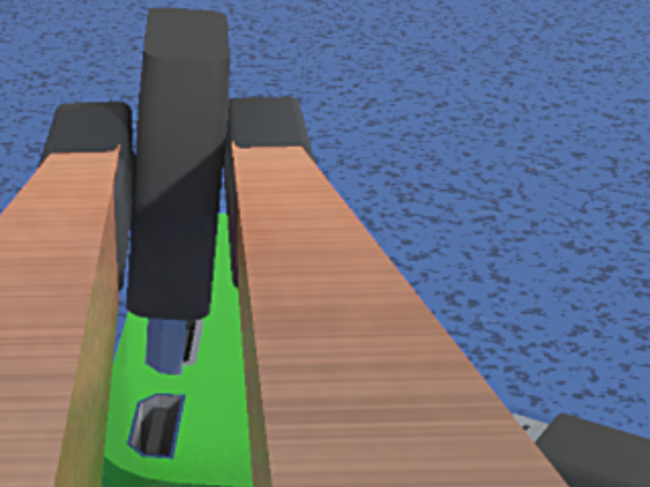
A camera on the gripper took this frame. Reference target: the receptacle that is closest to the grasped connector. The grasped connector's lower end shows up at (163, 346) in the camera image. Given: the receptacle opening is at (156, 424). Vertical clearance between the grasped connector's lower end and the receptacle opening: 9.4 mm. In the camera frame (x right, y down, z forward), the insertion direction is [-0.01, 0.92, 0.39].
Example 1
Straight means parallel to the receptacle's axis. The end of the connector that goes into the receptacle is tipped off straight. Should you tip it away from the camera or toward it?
toward

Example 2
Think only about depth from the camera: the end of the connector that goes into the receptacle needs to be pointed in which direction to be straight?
Toward the camera

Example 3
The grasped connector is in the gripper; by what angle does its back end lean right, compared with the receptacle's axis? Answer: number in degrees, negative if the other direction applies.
3.2

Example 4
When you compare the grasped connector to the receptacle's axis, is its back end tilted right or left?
right

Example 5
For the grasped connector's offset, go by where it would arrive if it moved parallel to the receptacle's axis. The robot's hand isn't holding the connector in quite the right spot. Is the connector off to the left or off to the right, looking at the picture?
It's off to the right.

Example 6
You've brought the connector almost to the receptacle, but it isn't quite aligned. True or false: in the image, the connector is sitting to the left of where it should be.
False

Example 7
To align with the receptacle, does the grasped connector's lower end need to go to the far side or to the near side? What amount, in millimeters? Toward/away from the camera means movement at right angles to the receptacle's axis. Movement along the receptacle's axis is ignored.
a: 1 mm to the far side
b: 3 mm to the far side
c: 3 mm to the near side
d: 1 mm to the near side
c

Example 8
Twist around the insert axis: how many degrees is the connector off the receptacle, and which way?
5.5°, counterclockwise

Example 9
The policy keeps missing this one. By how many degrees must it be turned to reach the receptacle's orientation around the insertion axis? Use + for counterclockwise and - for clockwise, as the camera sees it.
-5.5°
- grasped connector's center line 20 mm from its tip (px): (174, 200)
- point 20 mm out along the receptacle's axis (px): (157, 280)
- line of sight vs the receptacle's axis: 59.0°
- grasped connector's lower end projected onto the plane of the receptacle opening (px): (163, 411)
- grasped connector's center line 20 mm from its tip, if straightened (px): (165, 198)
